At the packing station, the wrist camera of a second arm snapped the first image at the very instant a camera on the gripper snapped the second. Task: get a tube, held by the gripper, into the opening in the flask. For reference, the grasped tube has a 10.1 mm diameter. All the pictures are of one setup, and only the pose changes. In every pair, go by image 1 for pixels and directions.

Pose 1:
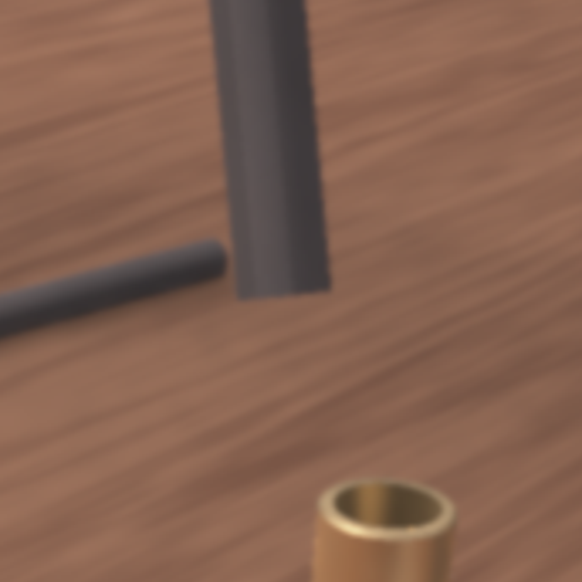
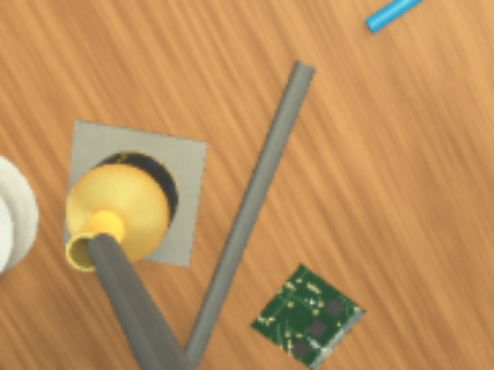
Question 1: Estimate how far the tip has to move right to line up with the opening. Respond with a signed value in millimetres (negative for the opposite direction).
12.5

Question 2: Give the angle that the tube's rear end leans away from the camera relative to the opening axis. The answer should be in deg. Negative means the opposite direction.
19.0

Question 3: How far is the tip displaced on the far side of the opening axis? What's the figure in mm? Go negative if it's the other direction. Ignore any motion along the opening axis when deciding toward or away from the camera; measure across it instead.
6.1

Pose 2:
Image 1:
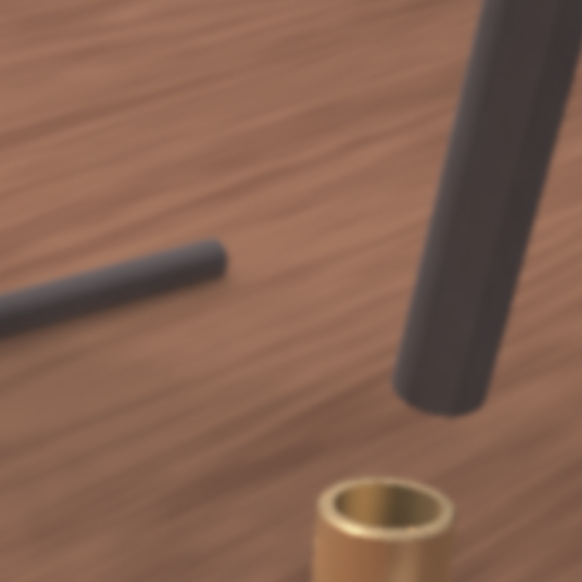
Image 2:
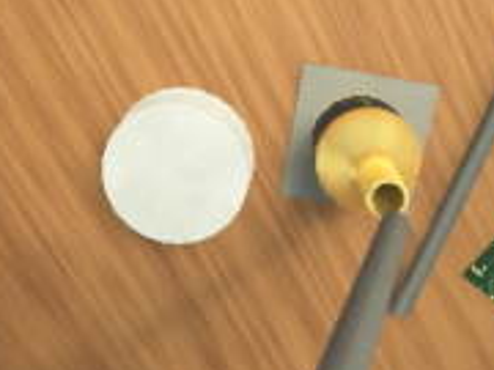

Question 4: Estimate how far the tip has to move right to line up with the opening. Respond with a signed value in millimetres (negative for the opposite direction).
-4.1

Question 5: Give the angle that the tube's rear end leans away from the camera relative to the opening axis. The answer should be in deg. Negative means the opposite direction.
-13.9

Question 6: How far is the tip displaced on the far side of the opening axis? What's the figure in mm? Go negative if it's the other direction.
3.1
